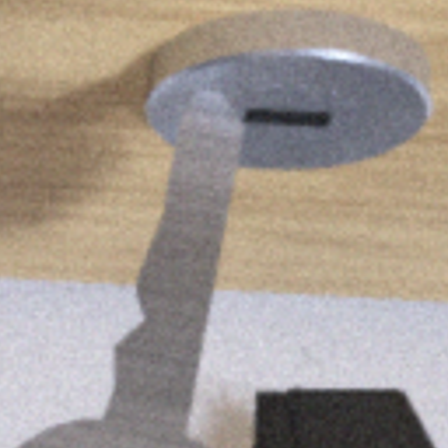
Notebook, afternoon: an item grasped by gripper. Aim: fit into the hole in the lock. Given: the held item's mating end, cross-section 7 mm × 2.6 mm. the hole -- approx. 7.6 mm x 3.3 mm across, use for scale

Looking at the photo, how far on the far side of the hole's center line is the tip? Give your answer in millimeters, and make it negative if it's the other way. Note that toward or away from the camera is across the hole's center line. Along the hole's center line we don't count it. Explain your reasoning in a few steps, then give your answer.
Tip at (208, 97), hole at (287, 117)
Gap along the axis ≈ 0.4 mm
Pushed straight in, it lands at (208, 92)
Its miss has a component of 25.1 px nearer to the camera
Scale that way ≈ 4.87 px/mm
Offset = 25.1 / 4.87 = 5.2 mm
=> -5.2
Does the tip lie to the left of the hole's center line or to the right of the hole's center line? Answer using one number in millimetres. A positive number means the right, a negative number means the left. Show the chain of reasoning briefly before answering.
Tip at (208, 97), hole at (287, 117)
Gap along the axis ≈ 0.4 mm
Pushed straight in, it lands at (208, 92)
Its miss has a component of 78.9 px to the left
Scale that way ≈ 11.56 px/mm
Offset = 78.9 / 11.56 = 6.8 mm
=> -6.8
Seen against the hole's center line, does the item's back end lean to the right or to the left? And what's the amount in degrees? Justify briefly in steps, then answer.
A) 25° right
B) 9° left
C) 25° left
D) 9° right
Tip at (208, 97)
20 mm back along its center line: (165, 309)
If it were straight, that would be at (205, 321)
The difference has a component of 38.8 px to the left
At about 12.39 px/mm, that's 38.8 / 12.39 = 3.1 mm
Its back end leans asin(3.1 / 20) = 9° that way, so its tip points to the right
=> B
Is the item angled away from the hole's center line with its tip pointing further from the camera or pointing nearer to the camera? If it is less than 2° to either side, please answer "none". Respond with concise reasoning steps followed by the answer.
If it were straight, the item would be seen about 65° from end-on
It's seen about 60° from end-on
Its back end leans 65 - 60 = 5° nearer to the camera, so its tip points further from the camera
=> Further
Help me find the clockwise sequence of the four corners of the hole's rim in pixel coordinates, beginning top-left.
(247, 107), (333, 112), (326, 127), (241, 122)
